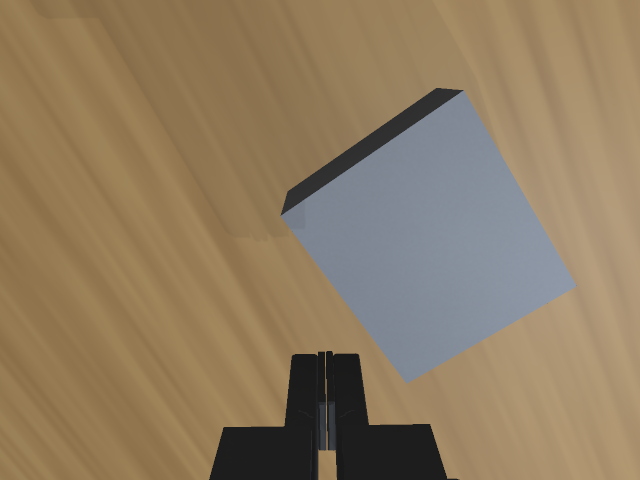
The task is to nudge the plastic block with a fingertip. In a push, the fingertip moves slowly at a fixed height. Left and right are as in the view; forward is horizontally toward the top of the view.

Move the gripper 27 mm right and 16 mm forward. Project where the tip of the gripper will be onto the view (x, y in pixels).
[437, 318]

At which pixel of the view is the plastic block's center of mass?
[421, 235]

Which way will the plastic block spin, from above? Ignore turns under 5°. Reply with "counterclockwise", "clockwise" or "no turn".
counterclockwise
